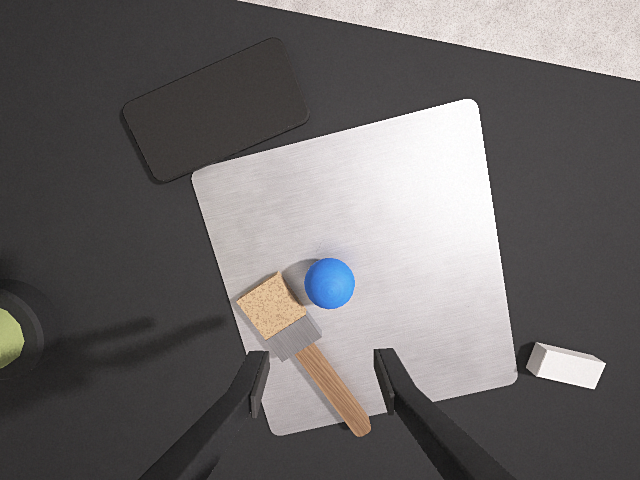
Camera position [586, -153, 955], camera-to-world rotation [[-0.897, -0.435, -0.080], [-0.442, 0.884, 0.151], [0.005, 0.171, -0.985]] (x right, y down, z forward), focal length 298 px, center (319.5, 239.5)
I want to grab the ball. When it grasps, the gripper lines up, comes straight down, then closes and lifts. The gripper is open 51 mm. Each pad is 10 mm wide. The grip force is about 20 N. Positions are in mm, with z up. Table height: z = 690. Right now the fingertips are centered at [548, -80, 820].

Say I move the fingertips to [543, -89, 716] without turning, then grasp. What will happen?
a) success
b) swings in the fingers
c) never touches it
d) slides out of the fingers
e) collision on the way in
a

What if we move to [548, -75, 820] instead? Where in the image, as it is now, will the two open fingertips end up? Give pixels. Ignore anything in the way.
[265, 366] and [368, 364]

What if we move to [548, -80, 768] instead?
[282, 315] and [359, 313]

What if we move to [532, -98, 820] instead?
[316, 341] and [420, 339]

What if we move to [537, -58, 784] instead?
[280, 363] and [361, 361]
